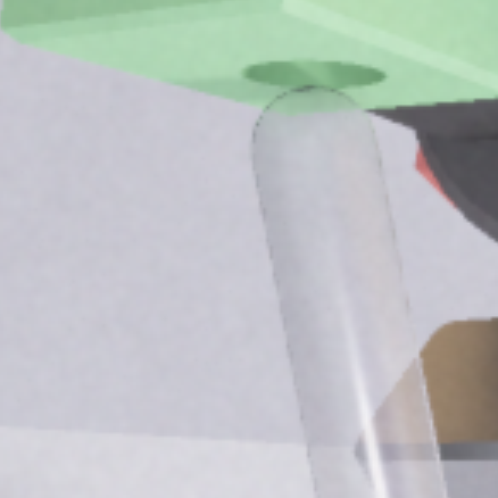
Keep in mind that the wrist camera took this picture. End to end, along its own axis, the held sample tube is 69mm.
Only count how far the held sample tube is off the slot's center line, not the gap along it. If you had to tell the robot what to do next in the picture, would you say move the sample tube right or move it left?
I'd say move it right.
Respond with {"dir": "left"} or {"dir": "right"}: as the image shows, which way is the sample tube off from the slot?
{"dir": "left"}
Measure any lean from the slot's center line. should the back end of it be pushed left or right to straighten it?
left
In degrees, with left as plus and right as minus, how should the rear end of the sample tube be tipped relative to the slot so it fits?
+12°
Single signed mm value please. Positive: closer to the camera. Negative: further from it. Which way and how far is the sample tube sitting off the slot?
-5.6
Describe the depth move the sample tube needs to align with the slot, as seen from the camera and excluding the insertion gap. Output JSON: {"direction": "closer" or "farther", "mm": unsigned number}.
{"direction": "closer", "mm": 5.6}
